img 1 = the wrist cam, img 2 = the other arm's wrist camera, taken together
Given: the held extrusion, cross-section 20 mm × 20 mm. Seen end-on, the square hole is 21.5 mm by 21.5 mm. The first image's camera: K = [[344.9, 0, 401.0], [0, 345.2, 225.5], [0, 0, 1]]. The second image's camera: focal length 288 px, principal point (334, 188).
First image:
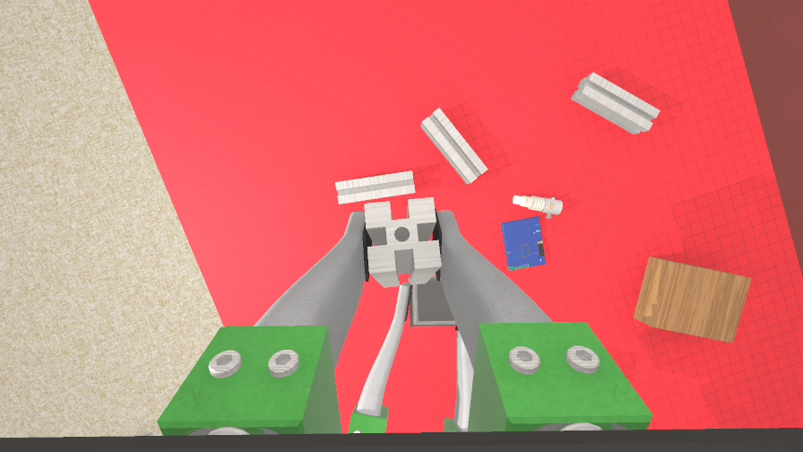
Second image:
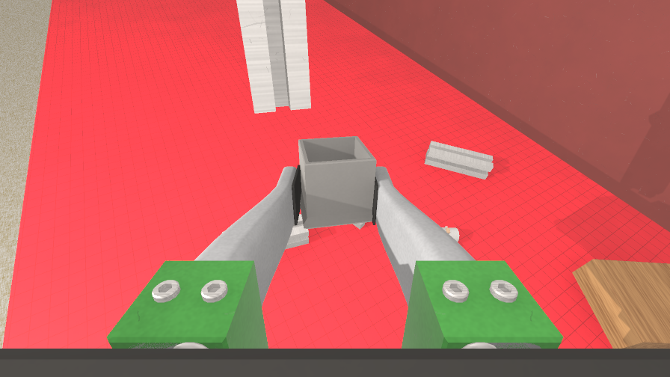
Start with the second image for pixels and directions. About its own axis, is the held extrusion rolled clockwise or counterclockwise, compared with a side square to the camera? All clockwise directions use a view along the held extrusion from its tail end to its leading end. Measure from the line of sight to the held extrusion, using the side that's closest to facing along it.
Counterclockwise

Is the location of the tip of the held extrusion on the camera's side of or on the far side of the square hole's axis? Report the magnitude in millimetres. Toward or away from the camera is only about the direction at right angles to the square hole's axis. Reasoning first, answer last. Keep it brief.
Leading end at (280, 103), square hole at (334, 148)
Gap along the axis ≈ 13.4 mm
Pushed straight in, it lands at (283, 137)
Its miss has a component of 12.6 px away from the camera
Scale that way ≈ 0.91 px/mm
Offset = 12.6 / 0.91 = 13.8 mm
So: 13.8 mm to the far side

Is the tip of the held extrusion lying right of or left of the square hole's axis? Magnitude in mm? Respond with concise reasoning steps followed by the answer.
Leading end at (280, 103), square hole at (334, 148)
Gap along the axis ≈ 13.4 mm
Pushed straight in, it lands at (283, 137)
Its miss has a component of 50.5 px left
Scale that way ≈ 2.59 px/mm
Offset = 50.5 / 2.59 = 19.5 mm
So: 19.5 mm left

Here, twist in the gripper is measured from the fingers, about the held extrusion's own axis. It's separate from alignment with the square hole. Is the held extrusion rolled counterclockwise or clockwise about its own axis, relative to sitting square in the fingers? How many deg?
5° counterclockwise

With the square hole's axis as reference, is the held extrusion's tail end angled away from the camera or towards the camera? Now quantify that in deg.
2° towards

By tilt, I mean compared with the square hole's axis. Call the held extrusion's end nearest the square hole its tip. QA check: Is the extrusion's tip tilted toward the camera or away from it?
The tip is tilted 2° away from the camera.

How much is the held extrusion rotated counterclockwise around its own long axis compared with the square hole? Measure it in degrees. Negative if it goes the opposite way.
4
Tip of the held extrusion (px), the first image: (402, 264)
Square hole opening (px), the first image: (438, 299)
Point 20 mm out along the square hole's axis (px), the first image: (444, 296)
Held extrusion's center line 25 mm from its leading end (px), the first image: (402, 257)
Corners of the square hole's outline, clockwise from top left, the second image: (302, 140), (355, 137), (370, 157), (308, 162)
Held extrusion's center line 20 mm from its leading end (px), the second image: (273, 45)
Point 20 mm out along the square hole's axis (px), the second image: (334, 92)
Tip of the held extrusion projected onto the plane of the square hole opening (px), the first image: (402, 268)

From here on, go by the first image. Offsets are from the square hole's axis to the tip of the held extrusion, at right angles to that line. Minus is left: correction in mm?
18.4 mm

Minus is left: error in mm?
-18.4 mm
